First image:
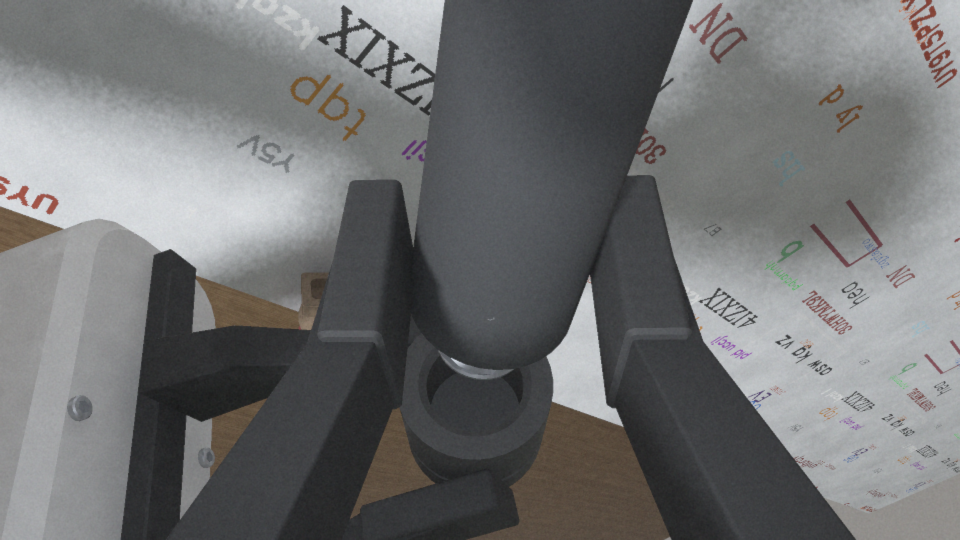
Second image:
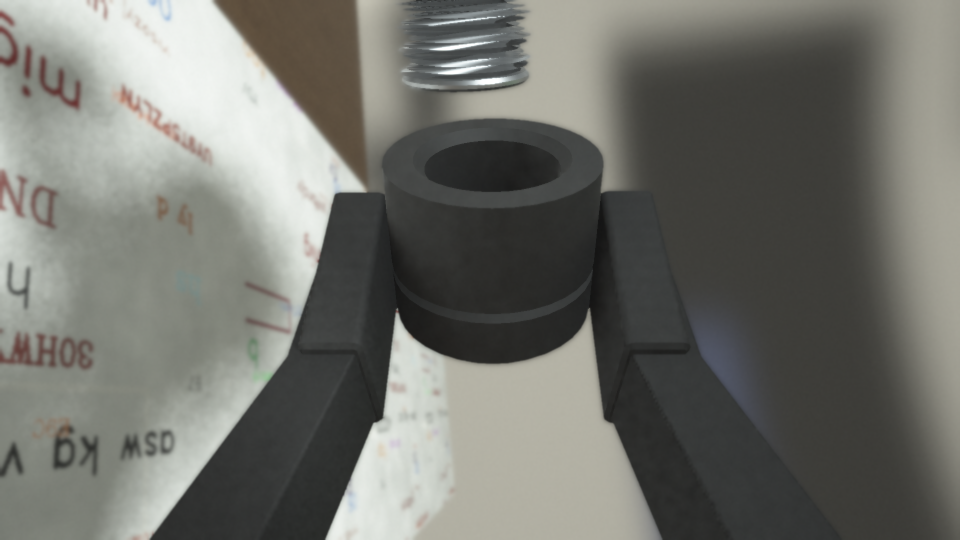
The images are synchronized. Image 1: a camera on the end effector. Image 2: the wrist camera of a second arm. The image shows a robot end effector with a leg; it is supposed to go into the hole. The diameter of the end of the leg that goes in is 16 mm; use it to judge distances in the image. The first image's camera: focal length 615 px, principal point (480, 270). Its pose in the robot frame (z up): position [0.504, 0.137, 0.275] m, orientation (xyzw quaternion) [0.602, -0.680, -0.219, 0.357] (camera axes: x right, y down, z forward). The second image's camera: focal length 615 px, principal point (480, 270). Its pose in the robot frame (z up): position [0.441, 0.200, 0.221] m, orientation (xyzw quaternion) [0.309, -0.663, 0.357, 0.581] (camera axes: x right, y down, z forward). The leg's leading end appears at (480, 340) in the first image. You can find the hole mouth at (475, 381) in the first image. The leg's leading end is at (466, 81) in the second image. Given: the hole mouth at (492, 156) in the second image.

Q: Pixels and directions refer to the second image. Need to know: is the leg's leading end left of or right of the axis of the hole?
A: Left
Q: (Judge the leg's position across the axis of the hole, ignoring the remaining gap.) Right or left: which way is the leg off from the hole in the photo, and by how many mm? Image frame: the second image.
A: Left, 3.1 mm
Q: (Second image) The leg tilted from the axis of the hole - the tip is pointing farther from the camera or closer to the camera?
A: Closer
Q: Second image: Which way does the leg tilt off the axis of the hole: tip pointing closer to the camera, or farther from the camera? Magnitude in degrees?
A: Closer, 7°
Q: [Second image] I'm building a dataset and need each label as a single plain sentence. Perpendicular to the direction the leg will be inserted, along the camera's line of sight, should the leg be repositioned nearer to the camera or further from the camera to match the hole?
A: It should be repositioned nearer to the camera.
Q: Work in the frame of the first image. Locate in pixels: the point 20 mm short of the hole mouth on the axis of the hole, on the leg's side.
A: (474, 325)
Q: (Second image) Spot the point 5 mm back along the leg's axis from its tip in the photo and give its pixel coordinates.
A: (464, 37)
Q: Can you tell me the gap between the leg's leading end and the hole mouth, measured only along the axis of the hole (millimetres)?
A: 9.0 mm
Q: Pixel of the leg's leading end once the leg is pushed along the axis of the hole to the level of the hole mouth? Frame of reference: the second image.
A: (467, 151)
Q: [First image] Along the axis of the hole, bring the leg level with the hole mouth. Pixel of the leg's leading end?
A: (480, 363)
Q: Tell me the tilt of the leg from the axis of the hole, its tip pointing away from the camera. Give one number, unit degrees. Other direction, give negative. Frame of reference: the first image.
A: -3
